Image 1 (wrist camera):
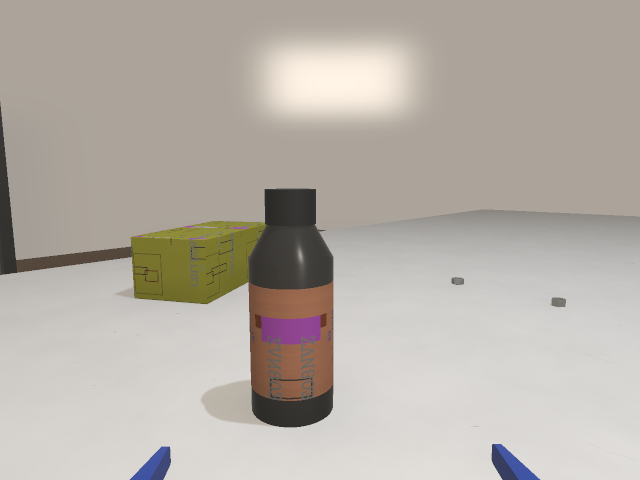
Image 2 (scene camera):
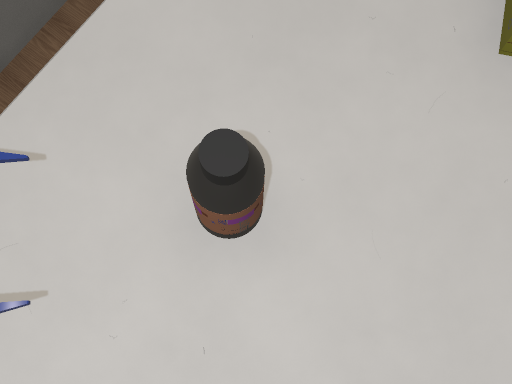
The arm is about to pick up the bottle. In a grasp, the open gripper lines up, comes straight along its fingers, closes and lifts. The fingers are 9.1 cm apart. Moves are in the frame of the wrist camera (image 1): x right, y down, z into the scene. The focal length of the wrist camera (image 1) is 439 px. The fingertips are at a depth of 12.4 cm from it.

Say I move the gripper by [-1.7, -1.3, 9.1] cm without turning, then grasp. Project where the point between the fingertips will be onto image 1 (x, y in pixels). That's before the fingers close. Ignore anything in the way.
[291, 335]

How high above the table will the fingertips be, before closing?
5.4 cm

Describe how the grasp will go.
The fingers miss it, and close on air.
